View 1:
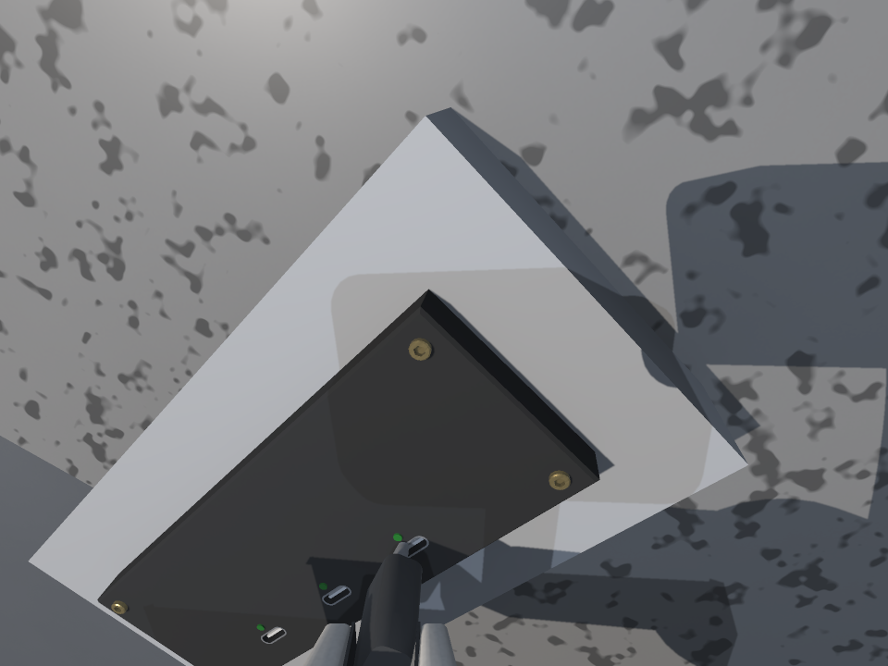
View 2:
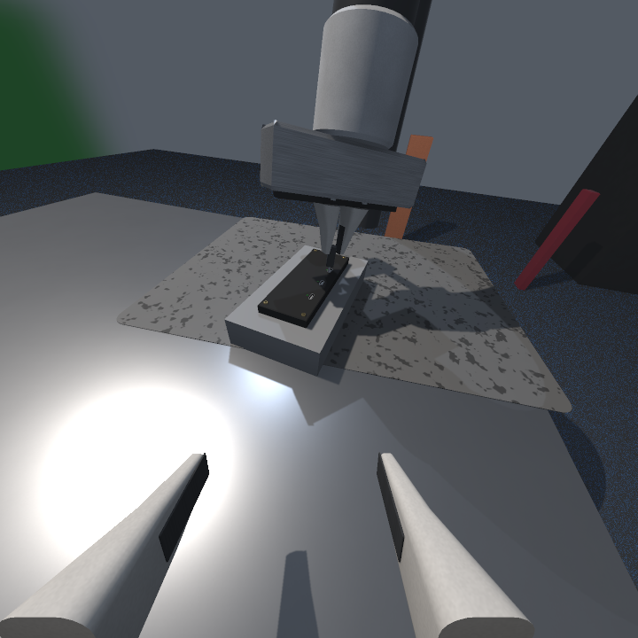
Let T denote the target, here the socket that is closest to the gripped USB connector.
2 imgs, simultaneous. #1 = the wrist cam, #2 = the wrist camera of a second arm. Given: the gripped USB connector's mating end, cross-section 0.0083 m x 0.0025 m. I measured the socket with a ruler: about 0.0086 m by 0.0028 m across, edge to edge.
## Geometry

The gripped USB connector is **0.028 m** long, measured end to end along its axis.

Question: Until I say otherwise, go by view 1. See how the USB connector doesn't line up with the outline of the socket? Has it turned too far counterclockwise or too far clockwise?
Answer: counterclockwise
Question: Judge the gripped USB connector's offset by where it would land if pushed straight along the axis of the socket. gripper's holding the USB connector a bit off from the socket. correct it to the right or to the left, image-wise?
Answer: to the right
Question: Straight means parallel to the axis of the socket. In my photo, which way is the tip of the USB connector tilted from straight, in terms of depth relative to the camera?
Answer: Away from the camera
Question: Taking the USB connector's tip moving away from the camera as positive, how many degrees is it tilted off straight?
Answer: 9.9°
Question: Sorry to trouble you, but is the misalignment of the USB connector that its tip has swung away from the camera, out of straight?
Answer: Yes
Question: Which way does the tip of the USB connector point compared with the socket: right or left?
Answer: Left
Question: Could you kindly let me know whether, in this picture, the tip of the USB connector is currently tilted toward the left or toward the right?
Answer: The tip is tilted toward the left.
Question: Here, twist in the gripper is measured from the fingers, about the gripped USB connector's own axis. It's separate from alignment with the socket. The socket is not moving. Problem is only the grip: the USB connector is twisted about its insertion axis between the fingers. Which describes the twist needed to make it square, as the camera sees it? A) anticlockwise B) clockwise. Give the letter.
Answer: A
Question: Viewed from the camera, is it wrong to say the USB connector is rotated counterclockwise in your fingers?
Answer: Yes
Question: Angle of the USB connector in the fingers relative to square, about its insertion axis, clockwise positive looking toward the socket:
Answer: +25.9°
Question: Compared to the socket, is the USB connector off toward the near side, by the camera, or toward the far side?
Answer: Toward the far side, 2.5 mm.
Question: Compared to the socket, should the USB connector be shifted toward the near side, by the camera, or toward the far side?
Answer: Toward the near side, 2.5 mm.
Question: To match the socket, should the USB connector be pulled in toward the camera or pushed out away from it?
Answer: Pulled in
